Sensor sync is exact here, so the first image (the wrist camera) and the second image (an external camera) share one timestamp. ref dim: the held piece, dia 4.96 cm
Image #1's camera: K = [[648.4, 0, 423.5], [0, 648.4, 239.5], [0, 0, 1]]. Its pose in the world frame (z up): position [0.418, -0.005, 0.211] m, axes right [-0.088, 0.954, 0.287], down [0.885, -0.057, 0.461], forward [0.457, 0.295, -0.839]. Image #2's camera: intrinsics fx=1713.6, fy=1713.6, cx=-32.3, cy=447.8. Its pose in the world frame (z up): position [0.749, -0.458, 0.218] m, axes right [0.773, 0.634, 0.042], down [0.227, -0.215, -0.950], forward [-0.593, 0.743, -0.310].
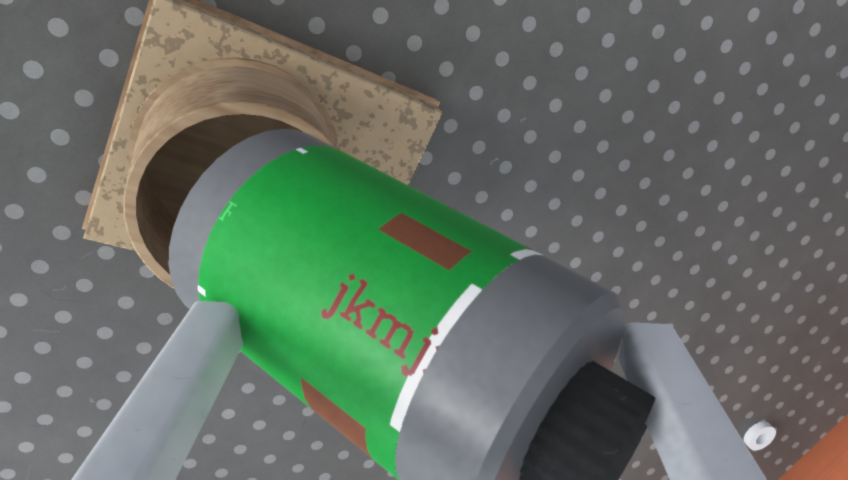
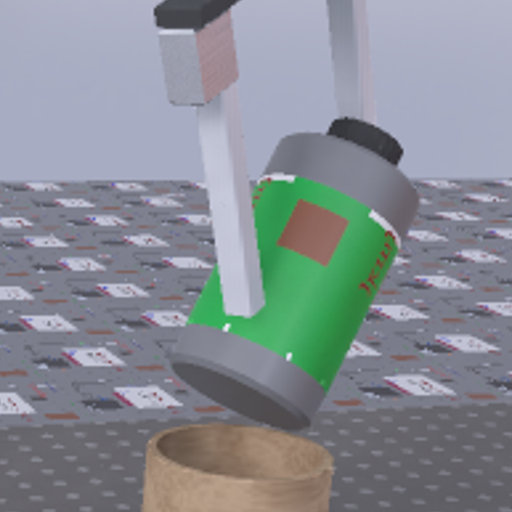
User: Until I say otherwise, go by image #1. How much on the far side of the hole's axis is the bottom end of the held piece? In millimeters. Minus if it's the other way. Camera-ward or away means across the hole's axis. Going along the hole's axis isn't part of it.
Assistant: -4.1

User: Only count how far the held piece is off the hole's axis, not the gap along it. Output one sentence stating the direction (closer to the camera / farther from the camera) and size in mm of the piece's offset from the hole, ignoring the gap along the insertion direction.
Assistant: The piece is 4.1 mm closer to the camera.
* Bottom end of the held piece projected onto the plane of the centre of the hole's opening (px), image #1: (253, 196)

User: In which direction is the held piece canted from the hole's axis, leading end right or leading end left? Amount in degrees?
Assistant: Left, 33.4°

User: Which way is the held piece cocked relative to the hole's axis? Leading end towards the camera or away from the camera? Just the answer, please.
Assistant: Towards

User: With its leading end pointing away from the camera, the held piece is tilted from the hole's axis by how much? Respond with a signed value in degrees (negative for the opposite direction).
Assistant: -10.1
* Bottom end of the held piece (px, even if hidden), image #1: (258, 225)
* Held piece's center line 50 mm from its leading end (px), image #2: (305, 259)
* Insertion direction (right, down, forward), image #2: [-0.04, 0.95, 0.31]
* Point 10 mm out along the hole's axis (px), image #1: (247, 229)

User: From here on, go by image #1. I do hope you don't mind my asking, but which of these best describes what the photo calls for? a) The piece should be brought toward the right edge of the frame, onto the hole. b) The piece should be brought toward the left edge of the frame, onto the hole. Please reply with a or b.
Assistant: b

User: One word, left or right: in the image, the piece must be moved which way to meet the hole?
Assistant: left
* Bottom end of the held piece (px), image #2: (236, 396)
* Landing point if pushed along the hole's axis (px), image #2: (231, 446)
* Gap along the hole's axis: 16.5 mm
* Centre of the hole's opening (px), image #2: (239, 450)
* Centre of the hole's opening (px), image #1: (245, 212)
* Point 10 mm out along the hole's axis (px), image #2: (242, 420)
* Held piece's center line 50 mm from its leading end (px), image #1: (416, 328)

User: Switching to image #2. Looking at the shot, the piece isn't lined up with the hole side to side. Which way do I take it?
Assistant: Right

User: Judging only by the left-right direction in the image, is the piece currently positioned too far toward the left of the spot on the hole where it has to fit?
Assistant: Yes
